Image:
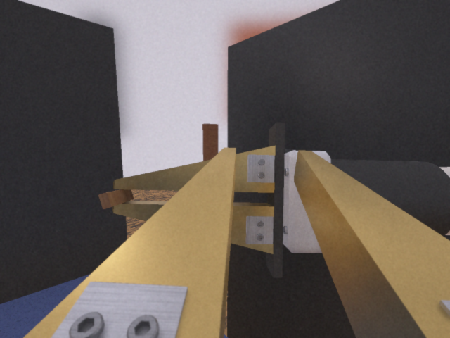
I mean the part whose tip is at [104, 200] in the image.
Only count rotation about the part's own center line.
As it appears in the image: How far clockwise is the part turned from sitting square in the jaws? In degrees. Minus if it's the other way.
-18
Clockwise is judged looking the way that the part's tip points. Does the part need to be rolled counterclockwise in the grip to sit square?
Yes
